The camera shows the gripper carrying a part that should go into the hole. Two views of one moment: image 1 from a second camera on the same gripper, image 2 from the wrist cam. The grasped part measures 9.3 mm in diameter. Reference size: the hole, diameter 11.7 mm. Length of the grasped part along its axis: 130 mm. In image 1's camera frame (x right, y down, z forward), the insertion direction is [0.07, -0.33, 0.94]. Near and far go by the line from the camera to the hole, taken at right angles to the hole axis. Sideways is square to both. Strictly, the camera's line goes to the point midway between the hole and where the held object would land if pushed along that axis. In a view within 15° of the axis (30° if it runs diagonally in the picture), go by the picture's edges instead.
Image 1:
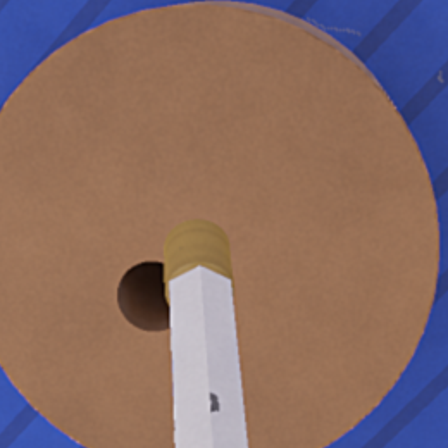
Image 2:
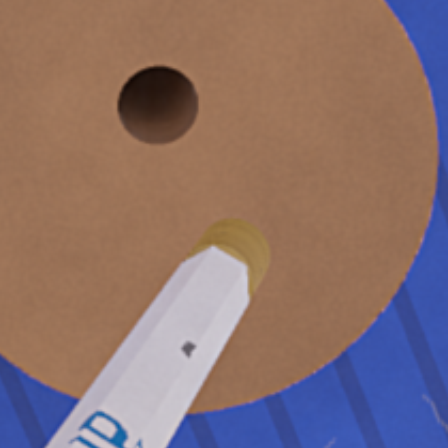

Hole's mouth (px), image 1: [152, 296]
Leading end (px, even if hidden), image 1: [196, 244]
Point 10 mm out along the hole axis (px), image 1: [145, 311]
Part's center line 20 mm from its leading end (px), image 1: [202, 325]
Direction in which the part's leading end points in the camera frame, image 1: [-0.05, -0.64, 0.76]
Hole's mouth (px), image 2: [158, 105]
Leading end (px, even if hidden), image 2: [236, 250]
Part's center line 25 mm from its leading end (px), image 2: [193, 316]
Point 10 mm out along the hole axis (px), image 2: [167, 126]
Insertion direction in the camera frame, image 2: [-0.03, -0.18, 0.98]
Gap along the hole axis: 21 mm
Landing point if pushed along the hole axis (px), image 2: [210, 195]
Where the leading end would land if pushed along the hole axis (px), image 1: [208, 218]
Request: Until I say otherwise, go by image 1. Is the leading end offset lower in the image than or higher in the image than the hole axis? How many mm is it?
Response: 13 mm higher
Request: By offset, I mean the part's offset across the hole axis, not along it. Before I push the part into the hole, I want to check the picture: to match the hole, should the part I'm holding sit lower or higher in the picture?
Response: lower
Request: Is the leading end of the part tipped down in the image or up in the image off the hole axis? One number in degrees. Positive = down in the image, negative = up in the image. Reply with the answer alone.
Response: -21
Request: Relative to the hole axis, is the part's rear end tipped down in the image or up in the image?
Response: Down
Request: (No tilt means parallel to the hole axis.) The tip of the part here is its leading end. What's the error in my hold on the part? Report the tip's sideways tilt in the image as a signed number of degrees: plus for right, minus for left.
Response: -7°
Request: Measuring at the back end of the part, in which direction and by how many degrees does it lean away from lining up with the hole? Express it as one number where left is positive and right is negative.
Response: -7°
